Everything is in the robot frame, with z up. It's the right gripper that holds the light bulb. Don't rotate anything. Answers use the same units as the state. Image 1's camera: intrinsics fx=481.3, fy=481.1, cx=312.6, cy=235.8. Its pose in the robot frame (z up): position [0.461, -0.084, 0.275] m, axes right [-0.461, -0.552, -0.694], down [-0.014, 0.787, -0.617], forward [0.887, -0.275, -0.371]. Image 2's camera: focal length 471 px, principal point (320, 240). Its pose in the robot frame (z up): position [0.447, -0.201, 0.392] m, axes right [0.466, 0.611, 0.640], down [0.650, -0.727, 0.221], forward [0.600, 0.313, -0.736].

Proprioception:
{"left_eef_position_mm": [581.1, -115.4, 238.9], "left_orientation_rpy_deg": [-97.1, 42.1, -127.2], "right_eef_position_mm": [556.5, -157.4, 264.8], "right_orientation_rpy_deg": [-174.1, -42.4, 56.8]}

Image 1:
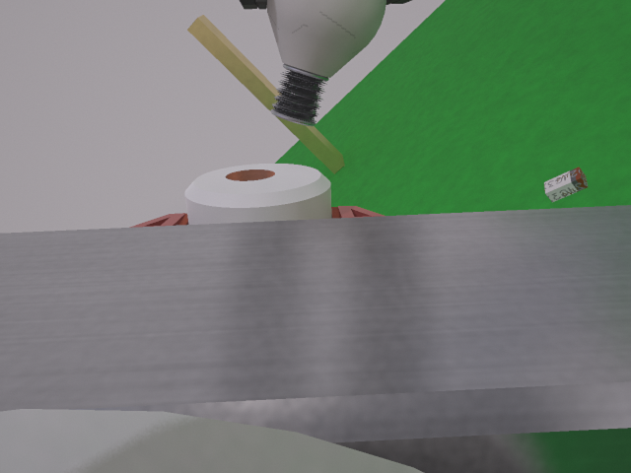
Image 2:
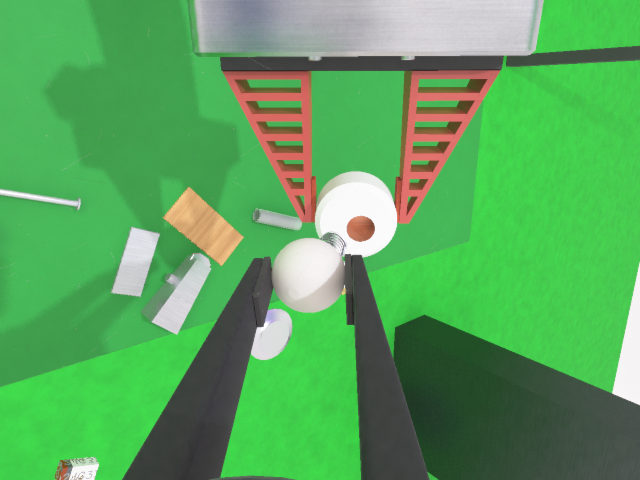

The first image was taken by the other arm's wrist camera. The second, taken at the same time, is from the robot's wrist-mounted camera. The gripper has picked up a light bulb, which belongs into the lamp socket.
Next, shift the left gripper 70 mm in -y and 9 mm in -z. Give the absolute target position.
[581.1, -185.4, 229.9]
